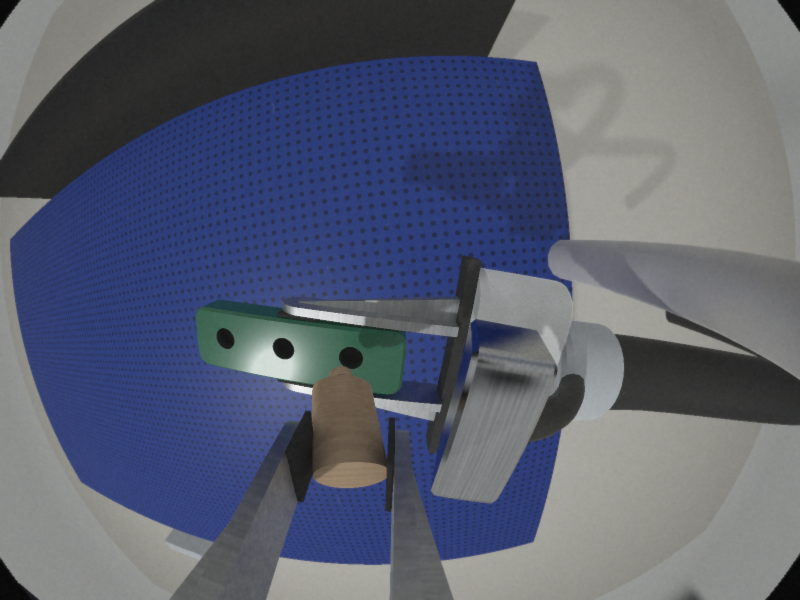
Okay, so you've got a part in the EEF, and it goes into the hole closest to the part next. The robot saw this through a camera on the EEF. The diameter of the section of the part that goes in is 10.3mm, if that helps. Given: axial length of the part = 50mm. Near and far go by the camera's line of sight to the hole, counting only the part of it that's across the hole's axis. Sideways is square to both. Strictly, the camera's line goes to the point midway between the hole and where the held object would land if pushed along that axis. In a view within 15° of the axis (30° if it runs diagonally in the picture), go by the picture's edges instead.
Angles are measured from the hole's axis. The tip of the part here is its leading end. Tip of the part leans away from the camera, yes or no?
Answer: No
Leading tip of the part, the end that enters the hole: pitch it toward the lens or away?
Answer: Away
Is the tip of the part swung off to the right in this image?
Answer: No.
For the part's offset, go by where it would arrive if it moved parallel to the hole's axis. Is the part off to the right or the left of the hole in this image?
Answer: The left
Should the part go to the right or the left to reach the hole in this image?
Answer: The right
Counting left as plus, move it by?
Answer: -1.5 mm
